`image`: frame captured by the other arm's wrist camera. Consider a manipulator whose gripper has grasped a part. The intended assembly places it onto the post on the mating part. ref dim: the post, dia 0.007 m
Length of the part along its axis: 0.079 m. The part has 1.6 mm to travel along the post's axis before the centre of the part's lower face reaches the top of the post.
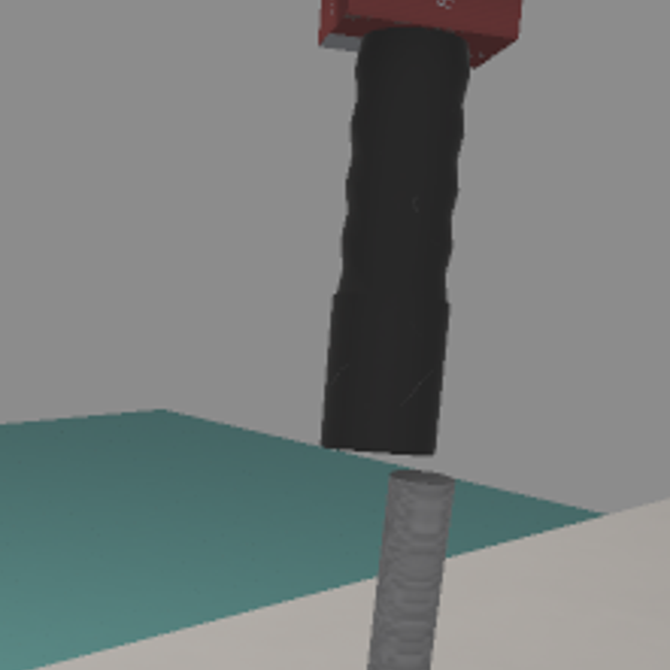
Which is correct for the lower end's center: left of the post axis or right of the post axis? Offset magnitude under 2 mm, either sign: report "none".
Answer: Left

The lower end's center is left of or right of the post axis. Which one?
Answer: Left

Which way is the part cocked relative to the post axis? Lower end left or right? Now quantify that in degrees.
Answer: Right, 1°

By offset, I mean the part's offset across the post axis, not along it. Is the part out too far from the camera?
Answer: Yes

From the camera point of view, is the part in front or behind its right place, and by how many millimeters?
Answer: Behind, 2.7 mm

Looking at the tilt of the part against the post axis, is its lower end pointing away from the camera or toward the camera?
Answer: Toward

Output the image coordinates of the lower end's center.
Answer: (377, 451)

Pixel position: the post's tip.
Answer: (422, 477)

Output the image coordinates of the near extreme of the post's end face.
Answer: (422, 483)

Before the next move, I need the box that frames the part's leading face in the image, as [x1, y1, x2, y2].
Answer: [320, 447, 434, 456]

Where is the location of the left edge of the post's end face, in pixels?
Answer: (389, 473)

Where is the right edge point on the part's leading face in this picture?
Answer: (434, 456)

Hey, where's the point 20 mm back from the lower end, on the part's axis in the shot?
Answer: (395, 255)

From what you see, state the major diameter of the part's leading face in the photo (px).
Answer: 115 px

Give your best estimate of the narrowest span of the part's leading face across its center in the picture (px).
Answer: 2 px

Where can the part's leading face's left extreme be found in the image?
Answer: (320, 447)

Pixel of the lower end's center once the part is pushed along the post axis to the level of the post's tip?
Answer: (375, 467)
